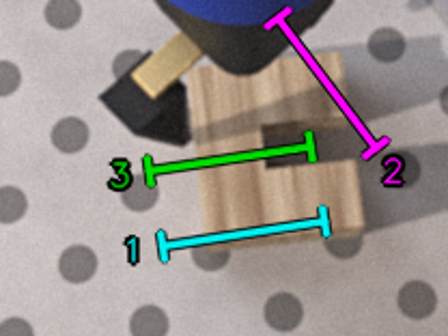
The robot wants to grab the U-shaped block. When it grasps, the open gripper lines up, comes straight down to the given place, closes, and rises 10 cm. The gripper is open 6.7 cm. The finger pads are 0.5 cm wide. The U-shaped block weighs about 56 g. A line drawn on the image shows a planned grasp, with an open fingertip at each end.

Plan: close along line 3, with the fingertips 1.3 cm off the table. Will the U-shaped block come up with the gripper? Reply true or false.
true
